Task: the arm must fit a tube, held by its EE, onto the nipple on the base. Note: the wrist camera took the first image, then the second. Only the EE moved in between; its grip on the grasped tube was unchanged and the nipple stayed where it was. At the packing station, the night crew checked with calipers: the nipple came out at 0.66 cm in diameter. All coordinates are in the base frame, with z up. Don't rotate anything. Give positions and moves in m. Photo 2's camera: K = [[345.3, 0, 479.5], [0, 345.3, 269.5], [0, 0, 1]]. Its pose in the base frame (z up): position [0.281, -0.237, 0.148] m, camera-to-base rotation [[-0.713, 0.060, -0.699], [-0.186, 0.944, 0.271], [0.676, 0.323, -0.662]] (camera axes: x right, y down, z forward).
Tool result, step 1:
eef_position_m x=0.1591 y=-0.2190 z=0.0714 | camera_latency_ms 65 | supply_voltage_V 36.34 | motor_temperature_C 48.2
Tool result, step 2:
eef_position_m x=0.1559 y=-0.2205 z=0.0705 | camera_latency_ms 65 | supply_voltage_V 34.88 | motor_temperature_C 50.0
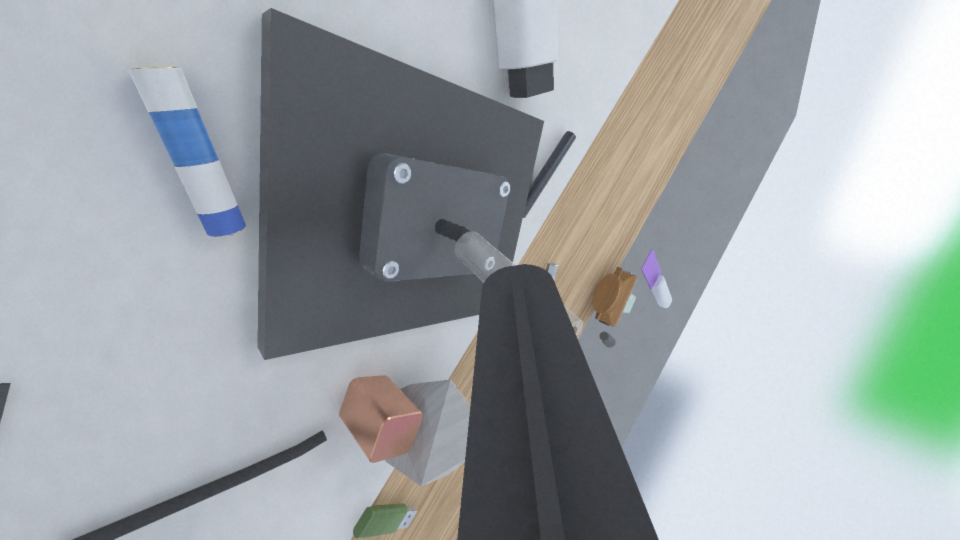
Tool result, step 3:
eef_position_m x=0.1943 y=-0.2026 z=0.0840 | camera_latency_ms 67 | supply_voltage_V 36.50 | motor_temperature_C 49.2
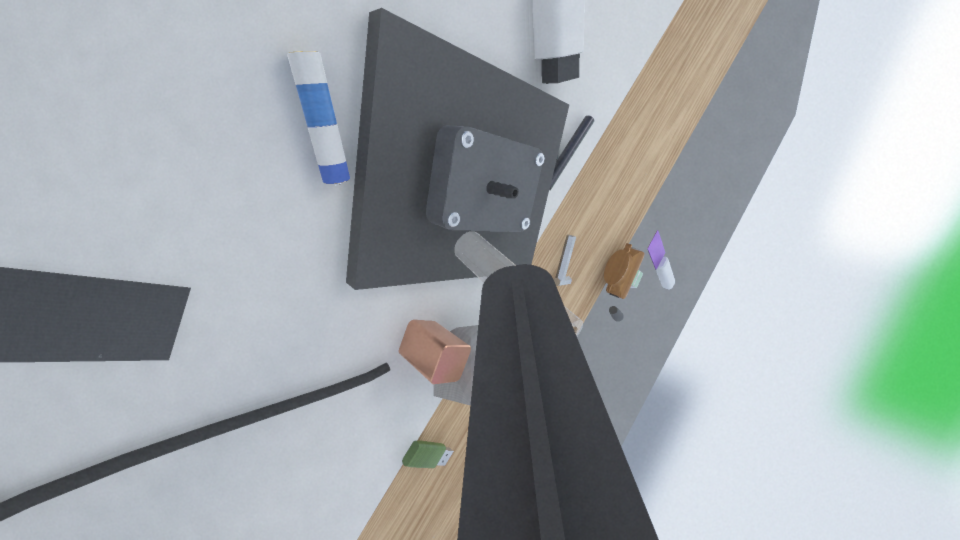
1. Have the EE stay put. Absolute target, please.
x=0.1943 y=-0.2026 z=0.0840

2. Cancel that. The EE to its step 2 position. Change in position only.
x=-0.0384 y=-0.0179 z=-0.0135

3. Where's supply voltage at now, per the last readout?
36.50 V
